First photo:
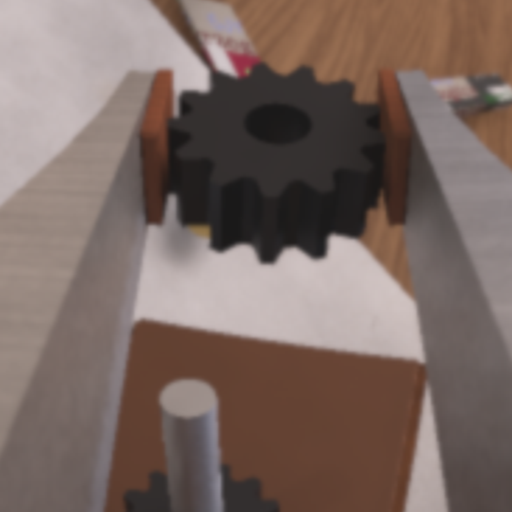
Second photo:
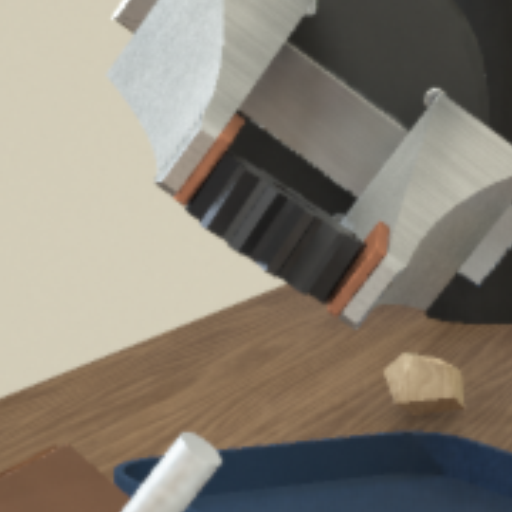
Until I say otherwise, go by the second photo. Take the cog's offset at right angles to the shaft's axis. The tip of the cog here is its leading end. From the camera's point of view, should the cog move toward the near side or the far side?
Toward the far side.

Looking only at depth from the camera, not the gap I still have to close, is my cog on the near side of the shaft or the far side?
It's on the near side.

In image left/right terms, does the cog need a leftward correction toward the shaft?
No

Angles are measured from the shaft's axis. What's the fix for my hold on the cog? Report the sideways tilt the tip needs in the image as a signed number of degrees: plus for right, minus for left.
-3°

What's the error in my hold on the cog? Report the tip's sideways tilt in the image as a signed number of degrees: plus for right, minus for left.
3°

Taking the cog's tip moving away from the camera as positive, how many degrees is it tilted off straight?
-9°
